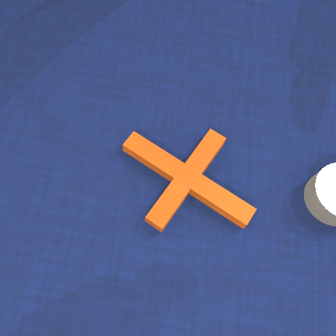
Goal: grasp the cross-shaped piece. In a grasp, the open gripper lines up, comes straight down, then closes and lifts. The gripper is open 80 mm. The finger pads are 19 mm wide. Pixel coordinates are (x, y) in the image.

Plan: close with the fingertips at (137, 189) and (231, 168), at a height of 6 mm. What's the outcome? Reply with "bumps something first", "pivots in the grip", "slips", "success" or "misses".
success
